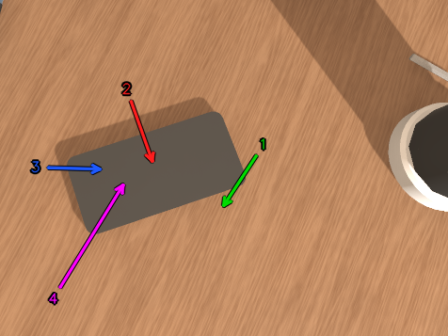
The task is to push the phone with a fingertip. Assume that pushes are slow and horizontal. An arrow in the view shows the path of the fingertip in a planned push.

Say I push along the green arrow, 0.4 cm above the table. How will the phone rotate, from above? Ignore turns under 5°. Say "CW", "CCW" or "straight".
CW
